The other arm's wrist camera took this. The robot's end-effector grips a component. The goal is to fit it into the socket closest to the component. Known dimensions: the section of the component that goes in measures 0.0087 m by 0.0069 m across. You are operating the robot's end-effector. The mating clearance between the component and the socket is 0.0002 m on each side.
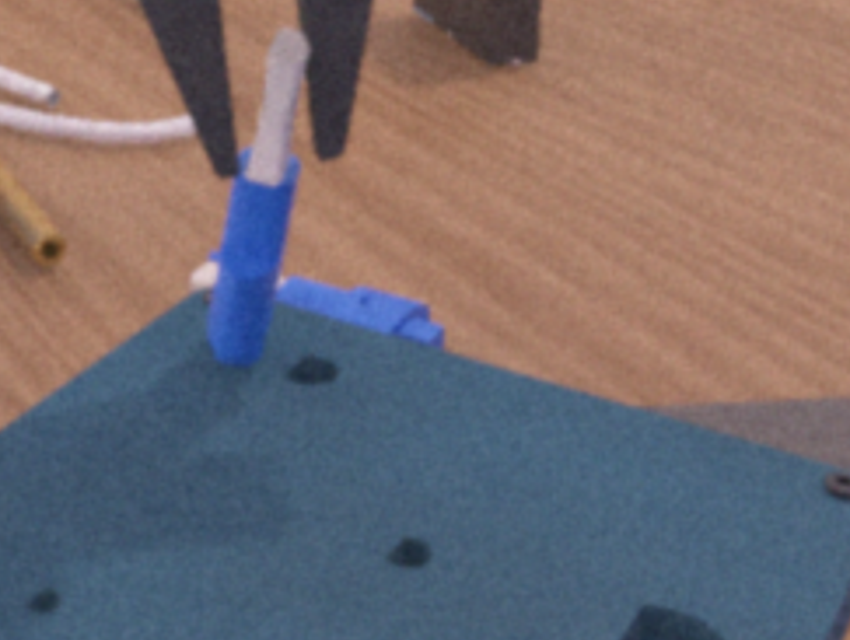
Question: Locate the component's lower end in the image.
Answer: (234, 349)
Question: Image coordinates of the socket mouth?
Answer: (310, 368)
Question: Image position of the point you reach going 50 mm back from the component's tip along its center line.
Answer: (286, 71)
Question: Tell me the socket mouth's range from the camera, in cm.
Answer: 26.9 cm
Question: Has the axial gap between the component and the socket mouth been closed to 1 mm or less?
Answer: yes
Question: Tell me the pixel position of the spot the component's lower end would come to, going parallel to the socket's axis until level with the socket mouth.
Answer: (234, 354)
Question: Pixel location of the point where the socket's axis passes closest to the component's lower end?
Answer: (310, 363)
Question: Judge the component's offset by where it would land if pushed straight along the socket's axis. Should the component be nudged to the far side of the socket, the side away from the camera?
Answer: No
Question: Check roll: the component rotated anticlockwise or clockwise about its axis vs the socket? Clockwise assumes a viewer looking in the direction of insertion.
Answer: anticlockwise
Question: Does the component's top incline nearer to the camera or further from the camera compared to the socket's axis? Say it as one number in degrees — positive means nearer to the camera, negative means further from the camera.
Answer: 7
